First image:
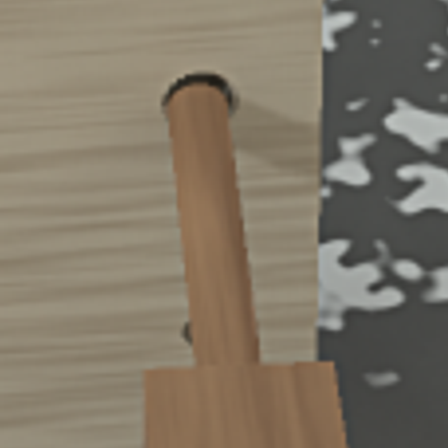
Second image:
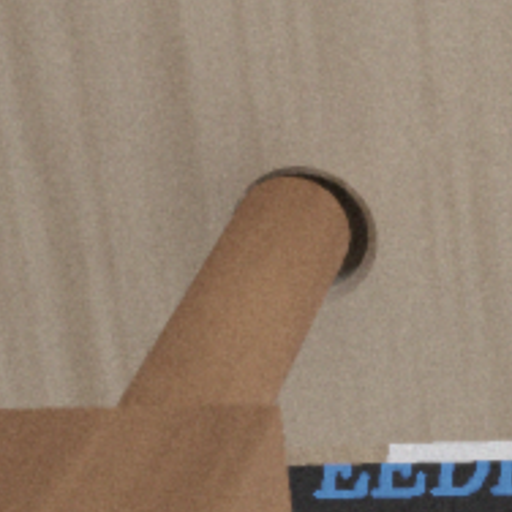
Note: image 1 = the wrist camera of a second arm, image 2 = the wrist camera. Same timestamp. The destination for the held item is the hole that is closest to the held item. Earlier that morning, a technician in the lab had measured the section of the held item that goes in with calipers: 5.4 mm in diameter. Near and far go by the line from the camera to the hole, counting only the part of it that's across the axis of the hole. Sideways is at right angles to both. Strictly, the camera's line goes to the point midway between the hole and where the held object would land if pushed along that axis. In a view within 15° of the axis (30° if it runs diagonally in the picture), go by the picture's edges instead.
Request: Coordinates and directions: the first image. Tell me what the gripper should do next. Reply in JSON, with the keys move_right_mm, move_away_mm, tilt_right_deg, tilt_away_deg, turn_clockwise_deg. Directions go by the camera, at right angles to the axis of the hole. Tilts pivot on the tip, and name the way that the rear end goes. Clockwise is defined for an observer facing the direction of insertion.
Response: {"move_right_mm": 0.4, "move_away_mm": -0.5, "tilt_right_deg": 1, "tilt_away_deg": 2, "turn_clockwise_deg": 0}
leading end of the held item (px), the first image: (197, 108)
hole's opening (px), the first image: (200, 101)
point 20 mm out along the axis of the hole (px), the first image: (224, 255)
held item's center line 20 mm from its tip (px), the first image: (215, 257)
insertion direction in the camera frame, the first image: [-0.05, -0.64, 0.77]
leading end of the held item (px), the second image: (291, 231)
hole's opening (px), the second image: (304, 236)
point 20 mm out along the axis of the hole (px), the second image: (210, 402)
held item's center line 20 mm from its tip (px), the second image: (206, 387)
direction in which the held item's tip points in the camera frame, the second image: [-0.01, -0.40, 0.92]
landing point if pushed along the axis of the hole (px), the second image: (292, 230)
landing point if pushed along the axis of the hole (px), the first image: (197, 106)
